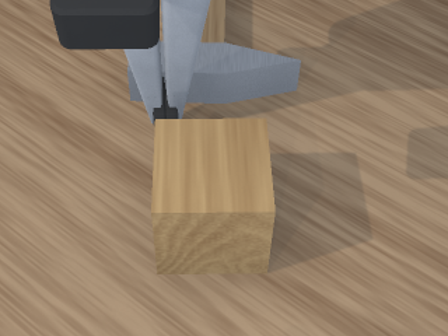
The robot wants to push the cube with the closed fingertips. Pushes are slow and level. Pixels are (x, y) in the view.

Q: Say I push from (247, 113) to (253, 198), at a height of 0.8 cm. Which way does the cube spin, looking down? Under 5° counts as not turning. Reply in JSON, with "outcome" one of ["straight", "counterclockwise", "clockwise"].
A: {"outcome": "clockwise"}
